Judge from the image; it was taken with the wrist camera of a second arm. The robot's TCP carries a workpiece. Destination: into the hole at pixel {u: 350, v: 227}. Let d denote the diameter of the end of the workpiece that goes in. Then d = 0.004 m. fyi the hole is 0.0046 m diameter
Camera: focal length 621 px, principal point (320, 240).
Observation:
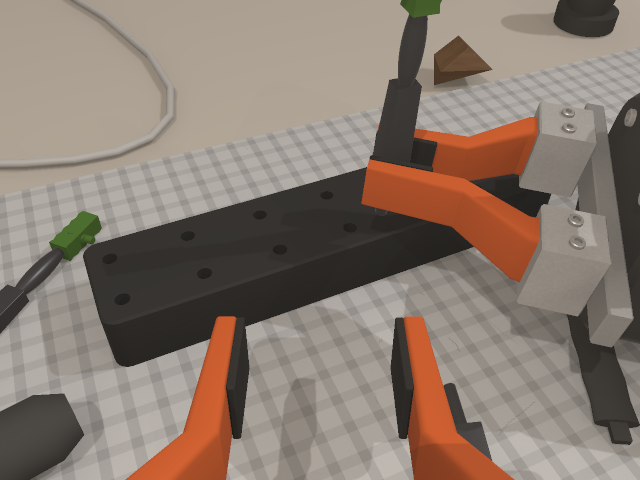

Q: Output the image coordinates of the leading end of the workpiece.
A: (381, 211)
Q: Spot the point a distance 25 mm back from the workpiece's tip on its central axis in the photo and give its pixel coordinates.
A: (392, 152)
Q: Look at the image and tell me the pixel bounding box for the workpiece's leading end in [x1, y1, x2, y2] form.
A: [374, 207, 387, 216]
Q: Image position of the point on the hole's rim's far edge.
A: (350, 222)
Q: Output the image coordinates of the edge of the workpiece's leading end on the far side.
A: (381, 207)
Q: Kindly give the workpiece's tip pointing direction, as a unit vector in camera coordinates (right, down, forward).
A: [-0.06, 0.67, 0.74]
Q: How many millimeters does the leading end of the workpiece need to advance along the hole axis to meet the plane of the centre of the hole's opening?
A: 7 mm
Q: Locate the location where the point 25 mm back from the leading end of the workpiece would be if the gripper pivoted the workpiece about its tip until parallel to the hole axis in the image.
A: (388, 148)
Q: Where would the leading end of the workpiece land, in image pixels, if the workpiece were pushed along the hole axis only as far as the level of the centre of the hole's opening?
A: (379, 226)
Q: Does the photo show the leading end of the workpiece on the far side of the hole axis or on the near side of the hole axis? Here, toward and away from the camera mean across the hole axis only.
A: Far side
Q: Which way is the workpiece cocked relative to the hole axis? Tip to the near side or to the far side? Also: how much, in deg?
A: 3° to the far side
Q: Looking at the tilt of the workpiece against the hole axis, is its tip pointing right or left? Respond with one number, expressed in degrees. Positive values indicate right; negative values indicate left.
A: -3
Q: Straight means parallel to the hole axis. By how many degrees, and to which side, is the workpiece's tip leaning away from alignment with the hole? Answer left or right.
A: 3 degrees, left
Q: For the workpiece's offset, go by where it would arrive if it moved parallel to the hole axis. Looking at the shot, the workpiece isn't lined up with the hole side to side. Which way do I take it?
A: Left
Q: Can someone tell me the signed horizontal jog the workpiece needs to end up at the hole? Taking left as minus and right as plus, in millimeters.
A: -10 mm
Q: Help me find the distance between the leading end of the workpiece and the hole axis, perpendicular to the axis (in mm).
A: 10
